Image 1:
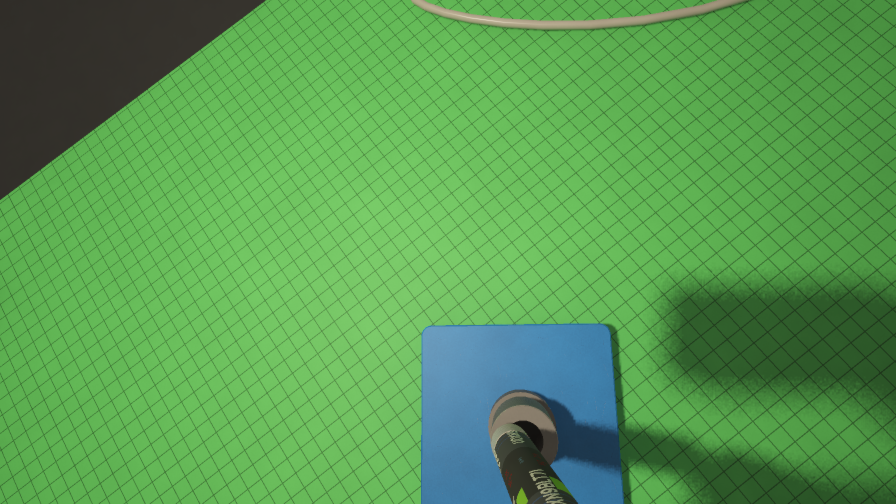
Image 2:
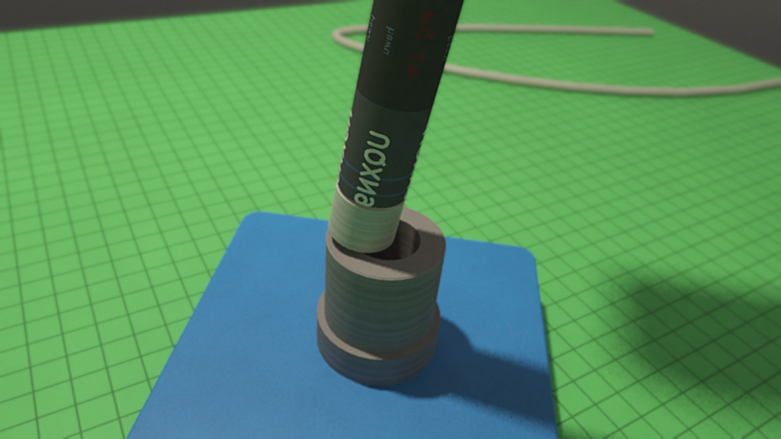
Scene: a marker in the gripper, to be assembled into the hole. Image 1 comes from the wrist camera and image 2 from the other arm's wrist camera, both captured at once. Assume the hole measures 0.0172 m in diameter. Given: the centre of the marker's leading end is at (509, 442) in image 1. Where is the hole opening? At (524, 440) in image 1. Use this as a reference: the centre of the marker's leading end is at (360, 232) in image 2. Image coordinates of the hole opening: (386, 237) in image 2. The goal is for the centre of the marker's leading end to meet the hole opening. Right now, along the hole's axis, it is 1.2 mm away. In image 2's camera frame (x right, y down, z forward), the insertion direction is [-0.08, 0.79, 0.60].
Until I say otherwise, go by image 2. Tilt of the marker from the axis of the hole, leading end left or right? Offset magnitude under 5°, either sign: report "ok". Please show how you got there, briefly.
Leading end at (360, 232)
50 mm back along its center line: (408, 40)
If it were straight, that would be at (374, 33)
The difference has a component of 34.7 px right
At about 5.1 px/mm, that's 34.7 / 5.1 = 6.8 mm
Its tail end leans asin(6.8 / 50) = 8° that way, so its leading end points left
Answer: Left
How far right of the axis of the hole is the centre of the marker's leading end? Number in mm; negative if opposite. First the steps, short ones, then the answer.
Leading end at (360, 232), hole at (386, 237)
Gap along the axis ≈ 1.2 mm
Pushed straight in, it lands at (360, 236)
Its miss has a component of 26.0 px left
Scale that way ≈ 4.02 px/mm
Offset = 26.0 / 4.02 = 6.5 mm
Answer: -6.5
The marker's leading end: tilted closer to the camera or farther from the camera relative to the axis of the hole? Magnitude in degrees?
1° farther
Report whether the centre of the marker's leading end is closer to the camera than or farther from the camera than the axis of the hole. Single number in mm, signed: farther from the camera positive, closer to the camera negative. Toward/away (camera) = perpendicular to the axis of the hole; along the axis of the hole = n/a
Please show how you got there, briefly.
Image 2: leading end at (360, 232), hole at (386, 237)
Image 1: leading end at (509, 442), hole at (524, 440)
Let g be the gap along the axis, d the offset away from image 2's camera, and s the offset to the right in image 2
s ≈ -6.5 mm
In image 2 it looks 0.6 mm out along the axis: 0.78 g + 0.63 d + 0.02 s = 0.6
In image 1 it looks 0.3 mm out along the axis: 0.23 g - 0.97 d + 0.03 s = 0.3
Solving: g = 1.1 mm, d = -0.2 mm
Answer: -0.2
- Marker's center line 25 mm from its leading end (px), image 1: (518, 459)
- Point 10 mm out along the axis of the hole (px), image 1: (524, 446)
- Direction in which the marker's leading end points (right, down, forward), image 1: [-0.02, 0.19, 0.98]
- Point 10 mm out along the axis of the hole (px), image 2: (389, 205)
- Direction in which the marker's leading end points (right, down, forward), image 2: [-0.22, 0.77, 0.60]
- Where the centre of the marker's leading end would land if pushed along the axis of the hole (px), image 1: (509, 442)
